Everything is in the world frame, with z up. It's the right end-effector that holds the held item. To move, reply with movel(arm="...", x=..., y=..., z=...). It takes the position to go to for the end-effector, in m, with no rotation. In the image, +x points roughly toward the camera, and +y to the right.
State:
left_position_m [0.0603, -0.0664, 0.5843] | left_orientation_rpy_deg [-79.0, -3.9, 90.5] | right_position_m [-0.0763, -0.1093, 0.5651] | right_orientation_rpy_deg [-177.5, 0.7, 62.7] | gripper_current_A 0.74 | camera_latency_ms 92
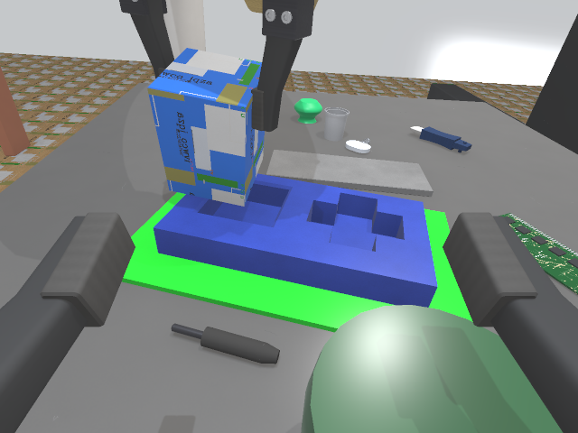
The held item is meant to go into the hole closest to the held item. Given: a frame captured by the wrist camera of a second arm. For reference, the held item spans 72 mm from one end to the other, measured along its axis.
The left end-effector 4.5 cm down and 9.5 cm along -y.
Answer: movel(arm="left", x=0.0603, y=-0.1614, z=0.5393)
